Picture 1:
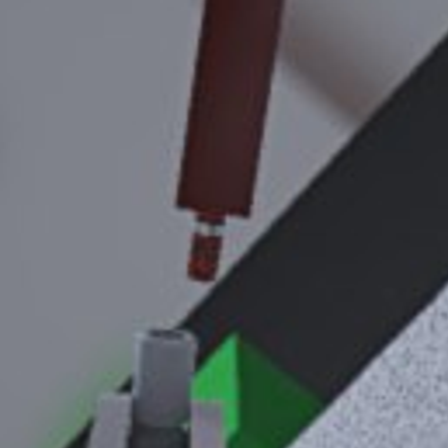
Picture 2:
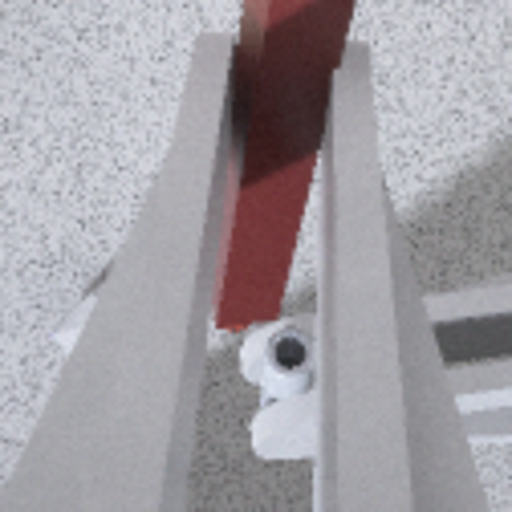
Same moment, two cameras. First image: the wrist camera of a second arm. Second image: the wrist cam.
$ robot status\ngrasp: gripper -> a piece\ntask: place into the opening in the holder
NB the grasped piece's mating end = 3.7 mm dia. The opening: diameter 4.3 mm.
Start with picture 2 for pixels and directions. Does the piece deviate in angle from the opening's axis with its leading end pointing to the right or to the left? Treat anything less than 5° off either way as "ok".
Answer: ok

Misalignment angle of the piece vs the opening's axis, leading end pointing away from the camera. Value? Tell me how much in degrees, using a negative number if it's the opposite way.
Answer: -4.3

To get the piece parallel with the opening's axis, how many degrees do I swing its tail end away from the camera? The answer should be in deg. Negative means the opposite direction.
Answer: -4.3

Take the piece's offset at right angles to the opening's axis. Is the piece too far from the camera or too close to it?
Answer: Too far from the camera, by 1.9 mm.

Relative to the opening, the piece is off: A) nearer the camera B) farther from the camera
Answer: B

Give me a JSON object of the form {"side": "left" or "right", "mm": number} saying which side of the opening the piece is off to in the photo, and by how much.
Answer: {"side": "left", "mm": 7.4}
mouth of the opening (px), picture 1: [167, 334]
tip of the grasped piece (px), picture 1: [201, 278]
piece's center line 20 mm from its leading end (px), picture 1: [225, 115]
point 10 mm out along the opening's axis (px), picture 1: [174, 249]
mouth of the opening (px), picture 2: [290, 352]
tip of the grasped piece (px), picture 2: [236, 319]
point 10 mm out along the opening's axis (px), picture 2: [294, 326]
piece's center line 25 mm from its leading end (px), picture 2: [253, 229]
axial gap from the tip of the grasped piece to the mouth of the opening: 5.6 mm
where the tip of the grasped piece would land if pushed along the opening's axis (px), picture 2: [235, 334]
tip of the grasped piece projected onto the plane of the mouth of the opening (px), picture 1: [197, 323]

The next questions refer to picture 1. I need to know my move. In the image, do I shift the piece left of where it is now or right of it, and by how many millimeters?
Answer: Left of it, 3.5 mm

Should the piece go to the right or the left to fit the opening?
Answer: It should go to the left.

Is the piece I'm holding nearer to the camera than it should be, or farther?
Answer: It's farther than it should be.
